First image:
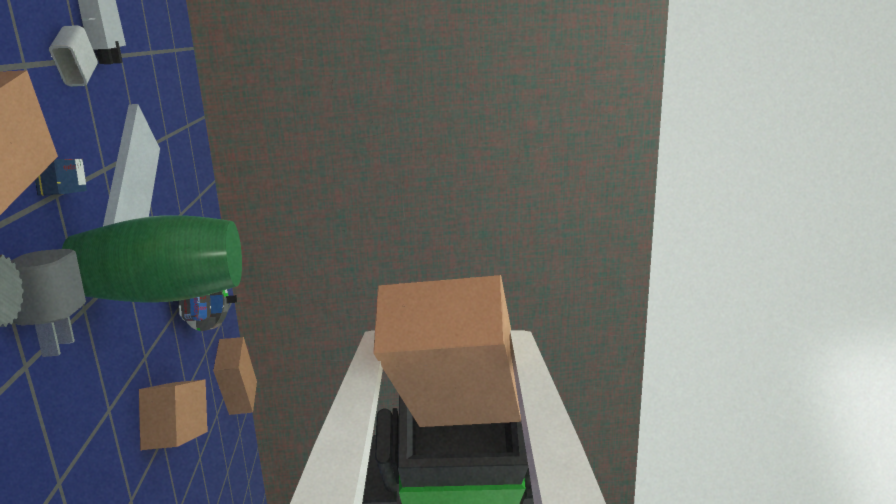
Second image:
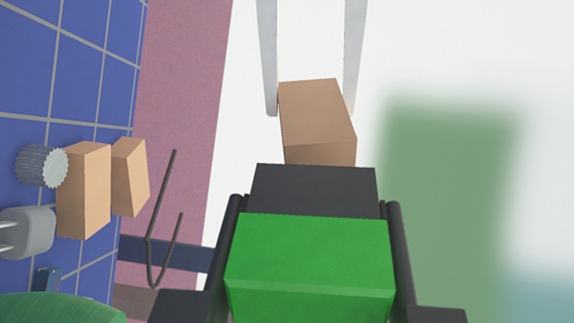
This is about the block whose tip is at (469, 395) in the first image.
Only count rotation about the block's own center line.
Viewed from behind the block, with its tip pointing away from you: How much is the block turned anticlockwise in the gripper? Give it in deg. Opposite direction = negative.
0
